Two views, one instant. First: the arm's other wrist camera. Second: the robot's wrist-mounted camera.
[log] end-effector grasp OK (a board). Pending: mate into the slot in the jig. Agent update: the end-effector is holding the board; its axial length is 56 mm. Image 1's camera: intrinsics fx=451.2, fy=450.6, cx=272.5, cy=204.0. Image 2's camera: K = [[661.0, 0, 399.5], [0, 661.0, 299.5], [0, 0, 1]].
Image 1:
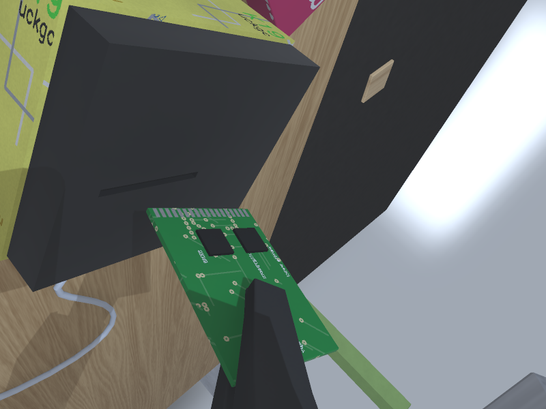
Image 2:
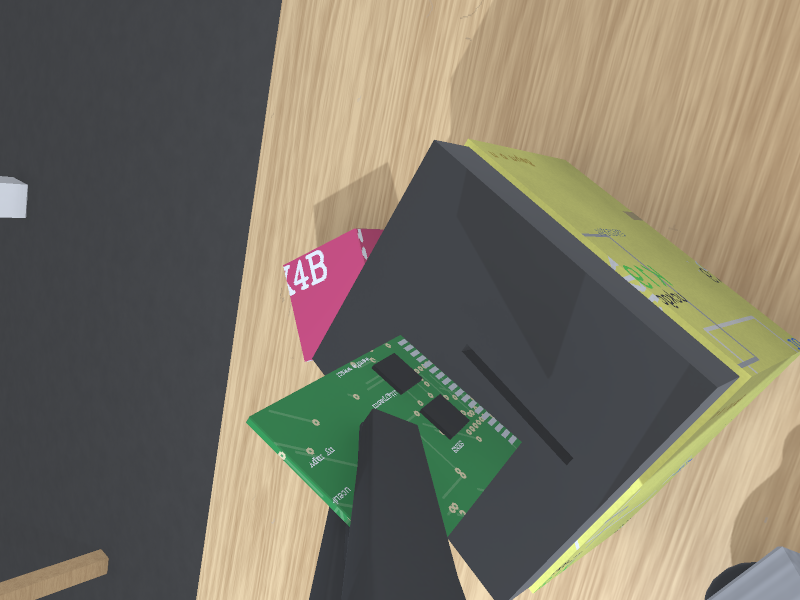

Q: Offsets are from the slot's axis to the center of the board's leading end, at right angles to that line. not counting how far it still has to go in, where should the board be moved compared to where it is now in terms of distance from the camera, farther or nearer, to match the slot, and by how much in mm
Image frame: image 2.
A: nearer, 4.0 mm
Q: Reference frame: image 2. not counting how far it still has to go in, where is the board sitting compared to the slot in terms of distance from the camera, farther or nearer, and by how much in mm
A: farther, 4.0 mm
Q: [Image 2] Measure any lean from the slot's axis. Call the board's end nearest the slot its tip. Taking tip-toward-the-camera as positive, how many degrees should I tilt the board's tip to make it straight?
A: 9.9 degrees
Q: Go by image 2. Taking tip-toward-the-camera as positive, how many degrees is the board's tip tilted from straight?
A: -9.9 degrees
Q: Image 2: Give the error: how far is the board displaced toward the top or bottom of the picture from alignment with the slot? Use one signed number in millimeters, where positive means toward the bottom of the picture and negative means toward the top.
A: -6.5 mm
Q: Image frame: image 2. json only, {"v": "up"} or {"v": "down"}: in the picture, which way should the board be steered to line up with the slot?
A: {"v": "down"}
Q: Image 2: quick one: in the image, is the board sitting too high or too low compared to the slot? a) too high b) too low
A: a
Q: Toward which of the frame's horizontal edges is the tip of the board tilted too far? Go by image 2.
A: Toward the top edge
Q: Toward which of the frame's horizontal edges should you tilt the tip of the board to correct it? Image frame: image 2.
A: Toward the bottom edge
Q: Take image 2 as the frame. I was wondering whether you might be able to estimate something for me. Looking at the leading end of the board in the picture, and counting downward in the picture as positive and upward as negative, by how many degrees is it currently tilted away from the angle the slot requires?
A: -12.6°
